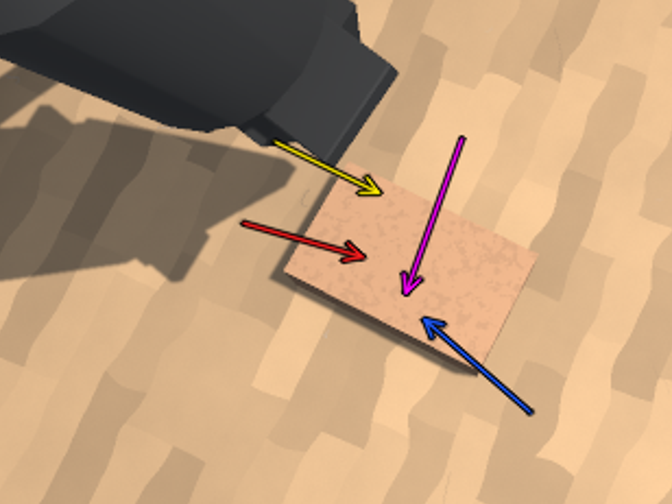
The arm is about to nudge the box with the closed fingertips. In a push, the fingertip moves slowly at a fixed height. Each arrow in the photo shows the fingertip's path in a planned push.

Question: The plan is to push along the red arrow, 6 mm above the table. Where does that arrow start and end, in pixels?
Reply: From (243, 223) to (362, 256)

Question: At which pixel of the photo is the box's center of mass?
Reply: (413, 269)

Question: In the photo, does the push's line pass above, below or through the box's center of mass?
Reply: Through it

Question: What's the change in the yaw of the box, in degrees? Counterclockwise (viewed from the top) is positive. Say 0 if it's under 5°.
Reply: 0
